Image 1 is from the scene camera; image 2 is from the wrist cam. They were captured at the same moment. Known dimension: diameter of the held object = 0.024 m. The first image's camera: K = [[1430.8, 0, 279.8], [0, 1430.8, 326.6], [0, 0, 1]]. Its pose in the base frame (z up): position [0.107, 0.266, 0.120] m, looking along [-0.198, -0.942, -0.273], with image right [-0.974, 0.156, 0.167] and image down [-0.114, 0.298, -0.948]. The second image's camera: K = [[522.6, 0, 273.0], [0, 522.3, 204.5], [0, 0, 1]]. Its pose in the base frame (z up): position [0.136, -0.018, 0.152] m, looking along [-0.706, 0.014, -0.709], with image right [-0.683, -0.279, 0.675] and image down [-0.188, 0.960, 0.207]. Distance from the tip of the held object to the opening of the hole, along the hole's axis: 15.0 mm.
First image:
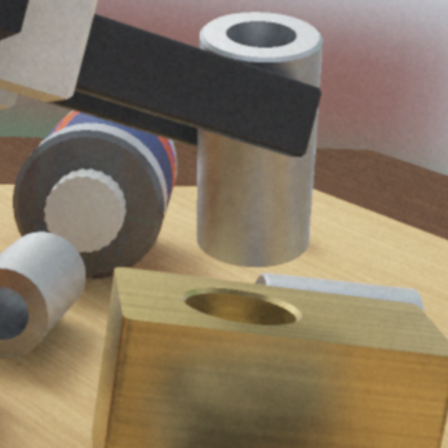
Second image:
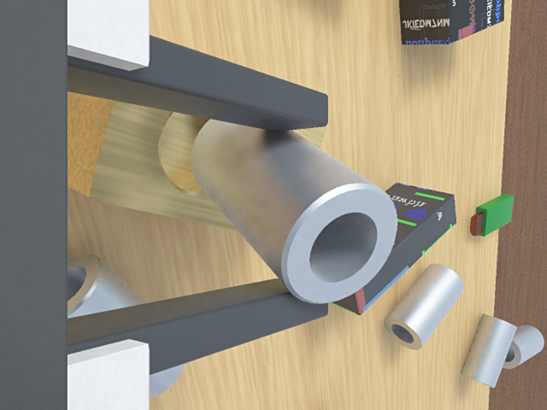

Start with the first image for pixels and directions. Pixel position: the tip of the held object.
(252, 238)
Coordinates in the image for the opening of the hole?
(241, 305)
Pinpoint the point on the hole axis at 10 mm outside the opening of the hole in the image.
(249, 261)
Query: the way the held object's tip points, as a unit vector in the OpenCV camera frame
[-0.05, 0.83, 0.55]
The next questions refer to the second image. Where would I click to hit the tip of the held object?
(238, 154)
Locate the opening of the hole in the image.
(202, 146)
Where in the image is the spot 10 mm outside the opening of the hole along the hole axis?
(225, 151)
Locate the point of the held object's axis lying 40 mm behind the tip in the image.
(327, 233)
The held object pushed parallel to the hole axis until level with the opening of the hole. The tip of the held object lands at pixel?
(202, 146)
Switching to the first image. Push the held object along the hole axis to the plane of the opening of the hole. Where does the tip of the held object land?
(241, 305)
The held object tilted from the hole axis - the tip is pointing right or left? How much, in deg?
right, 6°
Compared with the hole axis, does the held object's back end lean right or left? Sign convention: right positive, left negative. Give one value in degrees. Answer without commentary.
-6
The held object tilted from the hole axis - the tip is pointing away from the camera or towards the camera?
away
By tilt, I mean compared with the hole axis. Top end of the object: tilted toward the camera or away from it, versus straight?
Toward
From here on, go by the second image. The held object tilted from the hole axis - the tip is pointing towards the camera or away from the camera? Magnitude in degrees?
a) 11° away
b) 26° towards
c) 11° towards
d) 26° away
a
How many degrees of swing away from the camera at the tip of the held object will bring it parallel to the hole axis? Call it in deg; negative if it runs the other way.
-11
